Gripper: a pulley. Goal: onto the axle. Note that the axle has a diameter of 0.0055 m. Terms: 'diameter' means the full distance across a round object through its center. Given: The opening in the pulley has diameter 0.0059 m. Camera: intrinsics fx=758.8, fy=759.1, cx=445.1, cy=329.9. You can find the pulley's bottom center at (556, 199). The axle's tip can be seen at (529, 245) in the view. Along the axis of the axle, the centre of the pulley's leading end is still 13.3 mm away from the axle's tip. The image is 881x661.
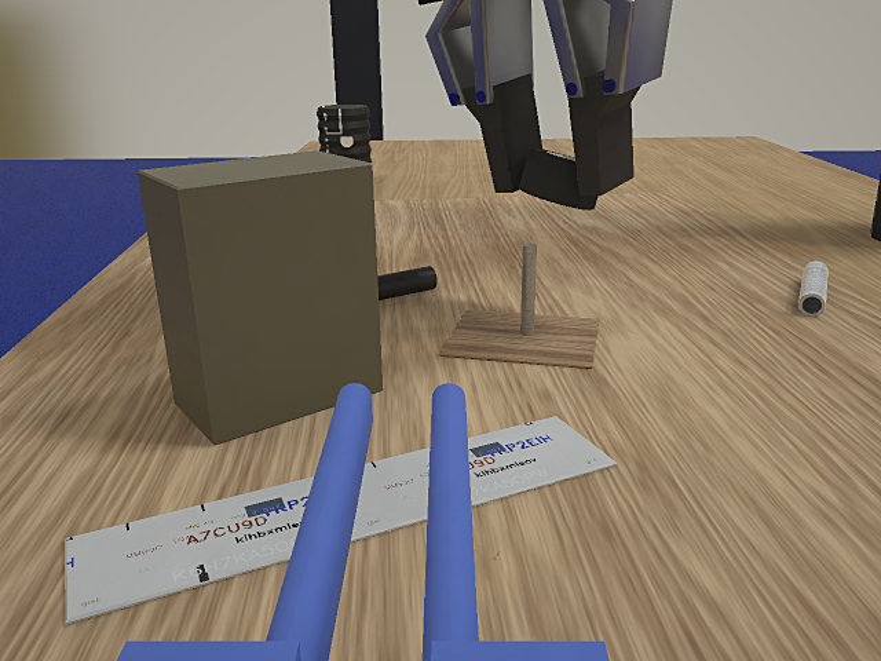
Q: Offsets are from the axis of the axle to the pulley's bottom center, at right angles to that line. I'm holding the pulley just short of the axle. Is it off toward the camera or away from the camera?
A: It's off away from the camera.

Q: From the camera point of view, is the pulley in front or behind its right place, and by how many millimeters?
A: Behind, 22.2 mm

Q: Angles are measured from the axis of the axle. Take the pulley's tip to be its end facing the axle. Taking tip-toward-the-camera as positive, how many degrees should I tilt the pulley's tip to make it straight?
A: -5 degrees

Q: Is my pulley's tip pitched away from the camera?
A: No.

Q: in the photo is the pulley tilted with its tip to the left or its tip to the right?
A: left

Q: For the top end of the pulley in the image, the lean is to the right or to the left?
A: right
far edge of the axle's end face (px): (530, 243)
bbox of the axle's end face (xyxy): [522, 243, 536, 246]
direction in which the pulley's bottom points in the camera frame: [-0.25, 0.92, 0.30]
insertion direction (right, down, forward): [0.01, 0.93, 0.37]
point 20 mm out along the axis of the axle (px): (531, 193)
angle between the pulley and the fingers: 26°
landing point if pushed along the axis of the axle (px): (554, 231)
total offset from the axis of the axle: 24.2 mm
